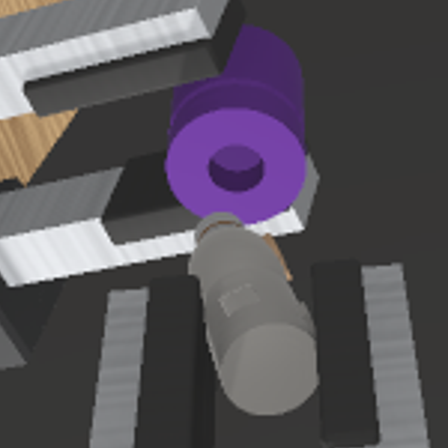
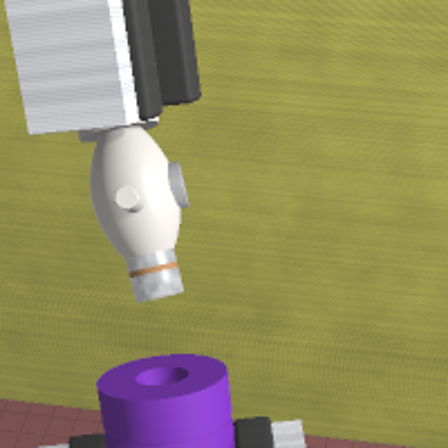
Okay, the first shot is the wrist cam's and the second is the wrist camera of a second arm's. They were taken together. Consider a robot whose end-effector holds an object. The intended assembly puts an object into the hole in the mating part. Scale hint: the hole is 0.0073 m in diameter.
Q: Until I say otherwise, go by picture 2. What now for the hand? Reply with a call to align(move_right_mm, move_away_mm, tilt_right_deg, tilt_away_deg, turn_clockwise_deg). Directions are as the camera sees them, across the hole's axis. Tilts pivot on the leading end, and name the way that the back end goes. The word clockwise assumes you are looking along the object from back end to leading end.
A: align(-1.0, 2.6, 7, -15, 0)
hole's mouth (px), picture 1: [236, 168]
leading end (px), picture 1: [219, 235]
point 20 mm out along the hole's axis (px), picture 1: [233, 262]
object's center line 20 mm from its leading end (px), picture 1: [246, 304]
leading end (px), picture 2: [160, 297]
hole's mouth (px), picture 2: [162, 375]
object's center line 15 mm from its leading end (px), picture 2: [132, 182]
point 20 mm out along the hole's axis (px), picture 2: [143, 230]
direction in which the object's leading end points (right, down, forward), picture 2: [0.23, 0.97, 0.13]
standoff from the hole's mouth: 1.16 cm
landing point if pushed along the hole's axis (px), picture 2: [170, 381]
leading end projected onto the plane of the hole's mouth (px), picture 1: [221, 182]
